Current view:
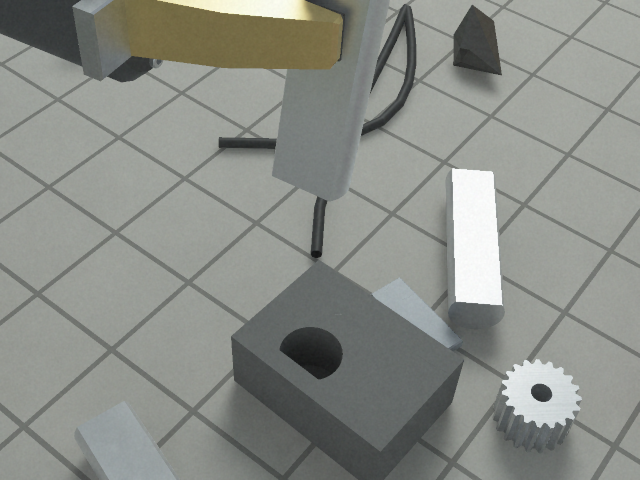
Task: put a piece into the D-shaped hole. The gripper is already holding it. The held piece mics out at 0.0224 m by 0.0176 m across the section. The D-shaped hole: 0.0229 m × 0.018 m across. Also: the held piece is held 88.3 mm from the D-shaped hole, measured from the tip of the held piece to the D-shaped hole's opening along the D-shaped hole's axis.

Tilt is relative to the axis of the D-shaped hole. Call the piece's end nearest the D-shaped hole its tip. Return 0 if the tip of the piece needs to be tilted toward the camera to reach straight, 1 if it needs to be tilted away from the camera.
1
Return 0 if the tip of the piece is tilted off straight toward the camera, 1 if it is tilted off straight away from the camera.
0
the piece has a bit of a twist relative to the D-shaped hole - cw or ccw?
ccw
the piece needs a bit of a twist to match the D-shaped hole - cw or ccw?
cw
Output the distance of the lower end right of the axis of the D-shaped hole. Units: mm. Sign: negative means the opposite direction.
-2.3
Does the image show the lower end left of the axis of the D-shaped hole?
Yes
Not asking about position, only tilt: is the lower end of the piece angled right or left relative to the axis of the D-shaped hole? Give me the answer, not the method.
Left
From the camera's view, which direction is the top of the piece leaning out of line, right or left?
Right
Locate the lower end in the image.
(311, 177)
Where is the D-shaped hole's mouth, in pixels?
(310, 353)
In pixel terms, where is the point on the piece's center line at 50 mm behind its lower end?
(340, 16)
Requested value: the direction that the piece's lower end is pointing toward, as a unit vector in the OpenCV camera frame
[-0.15, 0.75, 0.64]
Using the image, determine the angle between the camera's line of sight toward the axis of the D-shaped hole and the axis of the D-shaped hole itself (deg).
34°
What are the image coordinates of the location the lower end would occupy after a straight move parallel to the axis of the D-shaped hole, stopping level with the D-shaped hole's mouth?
(304, 353)
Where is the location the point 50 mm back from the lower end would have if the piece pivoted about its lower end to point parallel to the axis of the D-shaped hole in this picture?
(316, 30)
